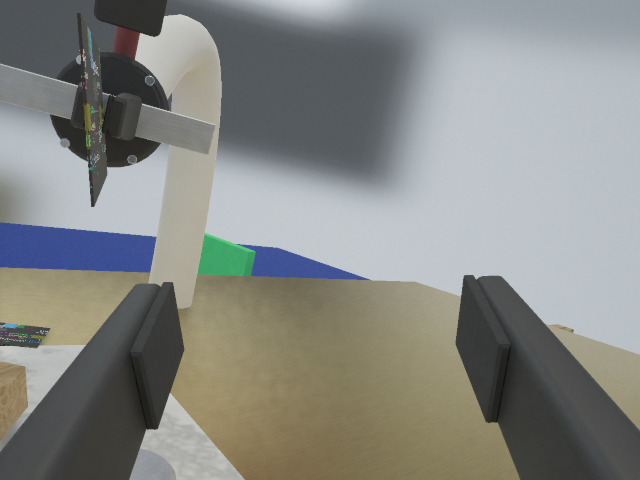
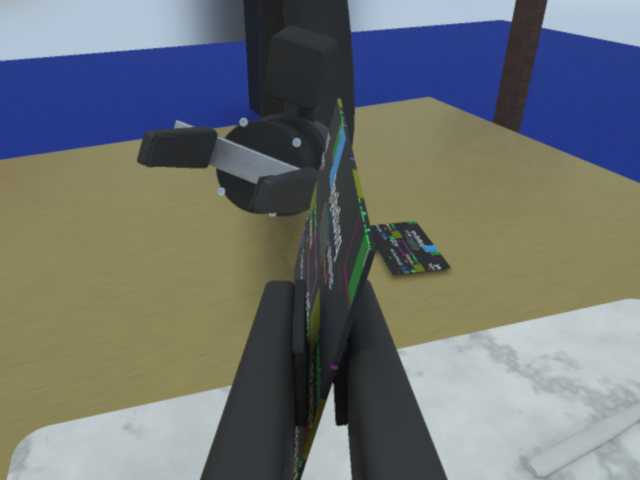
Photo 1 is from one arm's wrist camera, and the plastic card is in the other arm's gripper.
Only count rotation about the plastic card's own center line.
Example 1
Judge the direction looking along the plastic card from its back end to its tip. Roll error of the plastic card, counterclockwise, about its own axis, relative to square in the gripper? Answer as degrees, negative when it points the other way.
-15

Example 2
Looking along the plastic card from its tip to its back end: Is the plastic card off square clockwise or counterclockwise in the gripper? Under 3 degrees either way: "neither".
Counterclockwise
